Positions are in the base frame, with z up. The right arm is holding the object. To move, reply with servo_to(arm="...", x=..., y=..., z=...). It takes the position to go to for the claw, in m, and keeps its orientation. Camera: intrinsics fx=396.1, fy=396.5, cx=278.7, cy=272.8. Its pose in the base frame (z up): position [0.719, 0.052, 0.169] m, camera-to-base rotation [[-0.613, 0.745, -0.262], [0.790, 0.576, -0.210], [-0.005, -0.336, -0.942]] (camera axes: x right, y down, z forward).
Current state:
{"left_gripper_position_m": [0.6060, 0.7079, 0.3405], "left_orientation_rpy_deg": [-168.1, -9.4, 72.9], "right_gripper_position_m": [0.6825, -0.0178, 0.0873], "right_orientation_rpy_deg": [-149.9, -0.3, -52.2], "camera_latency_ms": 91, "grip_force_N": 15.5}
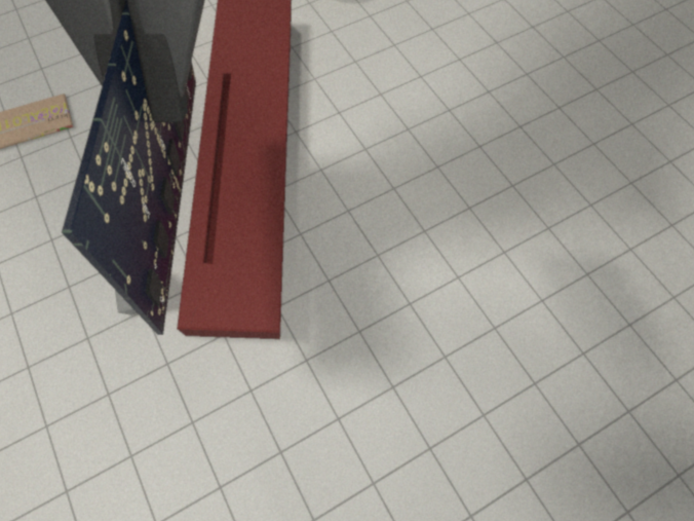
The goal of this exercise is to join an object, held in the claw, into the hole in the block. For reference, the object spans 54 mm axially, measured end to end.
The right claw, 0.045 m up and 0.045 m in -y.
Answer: servo_to(arm="right", x=0.6825, y=-0.0628, z=0.1323)
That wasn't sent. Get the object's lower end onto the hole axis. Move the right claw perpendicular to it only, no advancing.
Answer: servo_to(arm="right", x=0.6481, y=-0.0387, z=0.0873)
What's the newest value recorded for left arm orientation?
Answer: [-168.1, -9.4, 72.9]
